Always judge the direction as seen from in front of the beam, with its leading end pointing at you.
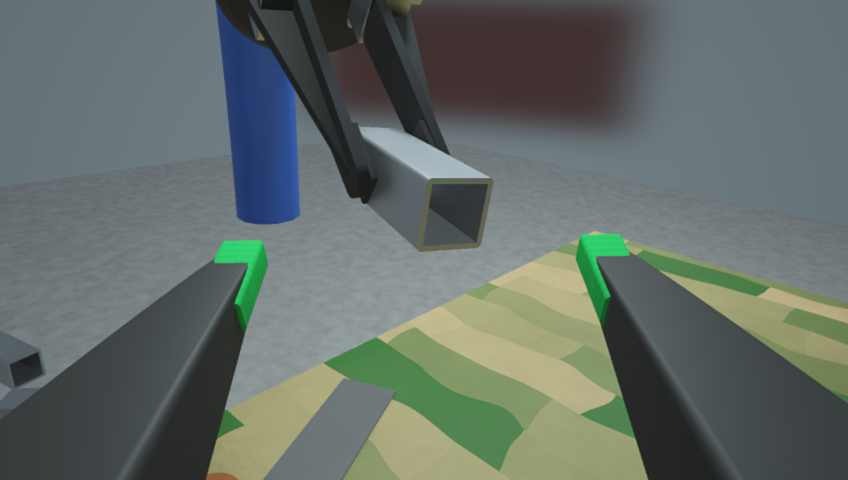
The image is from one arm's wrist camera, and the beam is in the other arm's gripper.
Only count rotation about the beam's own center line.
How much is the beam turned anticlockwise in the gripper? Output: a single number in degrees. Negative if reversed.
-5
